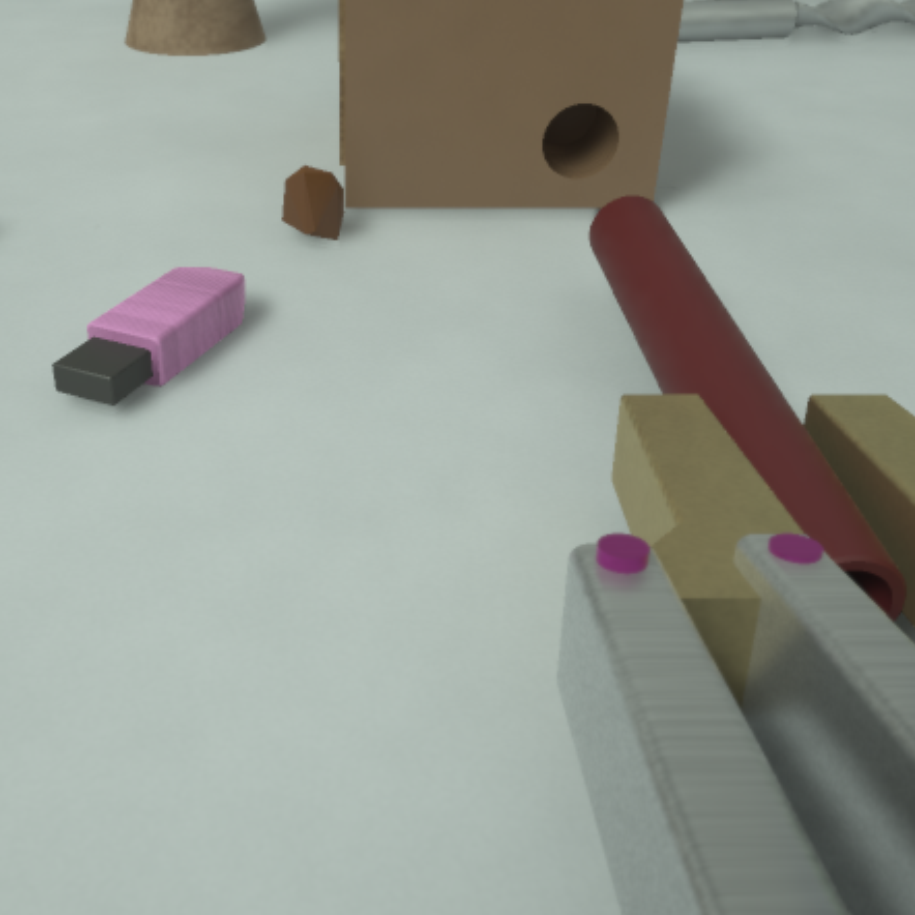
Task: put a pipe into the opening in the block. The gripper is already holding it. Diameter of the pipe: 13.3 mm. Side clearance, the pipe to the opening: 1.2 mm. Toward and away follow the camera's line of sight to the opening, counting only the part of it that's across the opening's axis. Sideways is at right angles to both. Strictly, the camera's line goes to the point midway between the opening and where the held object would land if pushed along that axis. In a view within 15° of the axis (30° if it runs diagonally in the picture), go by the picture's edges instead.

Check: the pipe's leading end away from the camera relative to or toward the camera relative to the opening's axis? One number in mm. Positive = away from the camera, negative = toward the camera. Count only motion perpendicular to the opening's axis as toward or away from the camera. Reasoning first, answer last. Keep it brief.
Tip at (627, 231), opening at (580, 141)
Gap along the axis ≈ 41.9 mm
Pushed straight in, it lands at (583, 157)
Its miss has a component of 15.1 px away from the camera
Scale that way ≈ 4.58 px/mm
Offset = 15.1 / 4.58 = 3.3 mm
Answer: 3.3
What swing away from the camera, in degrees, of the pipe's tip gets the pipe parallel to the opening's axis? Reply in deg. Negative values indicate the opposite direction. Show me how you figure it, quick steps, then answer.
Tip at (627, 231)
50 mm back along its center line: (709, 375)
If it were straight, that would be at (705, 364)
The difference has a component of 11.5 px away from the camera
At about 6.15 px/mm, that's 11.5 / 6.15 = 1.9 mm
Its tail end leans asin(1.9 / 50) = 2° that way, so its tip points toward the camera
Answer: 2
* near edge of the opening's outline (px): (561, 110)
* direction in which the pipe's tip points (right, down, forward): [-0.02, -0.55, 0.83]
